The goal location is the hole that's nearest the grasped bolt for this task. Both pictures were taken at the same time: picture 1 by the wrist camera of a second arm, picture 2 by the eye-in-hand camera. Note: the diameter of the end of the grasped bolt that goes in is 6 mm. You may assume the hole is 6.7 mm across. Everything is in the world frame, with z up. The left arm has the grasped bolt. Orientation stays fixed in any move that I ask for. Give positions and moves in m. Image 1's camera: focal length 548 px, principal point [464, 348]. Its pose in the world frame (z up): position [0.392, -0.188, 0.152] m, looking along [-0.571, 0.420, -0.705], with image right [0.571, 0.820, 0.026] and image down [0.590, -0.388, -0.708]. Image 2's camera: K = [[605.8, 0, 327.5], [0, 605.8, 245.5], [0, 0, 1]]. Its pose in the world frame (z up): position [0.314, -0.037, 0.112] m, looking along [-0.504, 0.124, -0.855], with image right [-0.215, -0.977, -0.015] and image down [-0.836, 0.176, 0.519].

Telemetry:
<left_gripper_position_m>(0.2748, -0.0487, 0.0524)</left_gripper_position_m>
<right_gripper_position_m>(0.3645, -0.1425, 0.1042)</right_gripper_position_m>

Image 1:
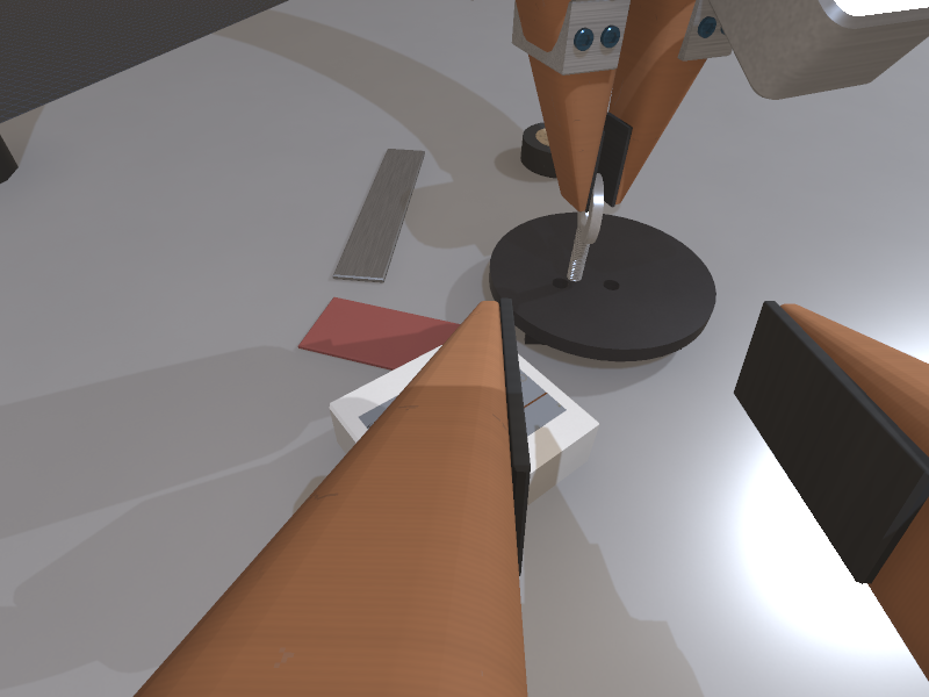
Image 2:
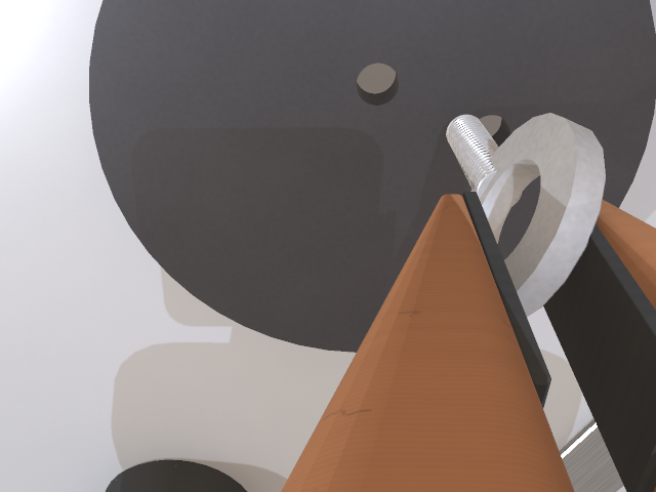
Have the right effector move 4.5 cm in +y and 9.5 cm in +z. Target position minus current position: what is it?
(0.0000, 0.0450, 0.0950)
